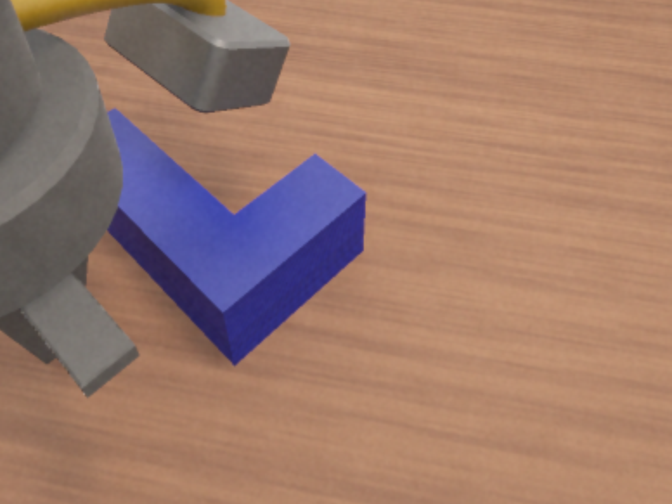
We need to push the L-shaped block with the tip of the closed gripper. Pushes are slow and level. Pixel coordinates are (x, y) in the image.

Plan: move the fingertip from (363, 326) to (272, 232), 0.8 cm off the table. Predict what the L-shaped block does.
It slides, and turns counterclockwise by about 15° (seen from above).
